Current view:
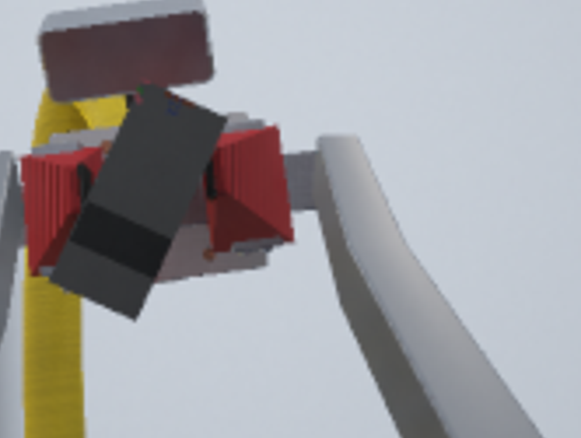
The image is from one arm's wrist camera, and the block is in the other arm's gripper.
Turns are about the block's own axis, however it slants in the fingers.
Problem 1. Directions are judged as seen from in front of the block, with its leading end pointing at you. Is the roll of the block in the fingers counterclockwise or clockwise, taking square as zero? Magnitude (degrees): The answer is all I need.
clockwise, 31.5°
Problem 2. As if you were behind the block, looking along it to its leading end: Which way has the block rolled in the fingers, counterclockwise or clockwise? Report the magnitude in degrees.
counterclockwise, 31.5°
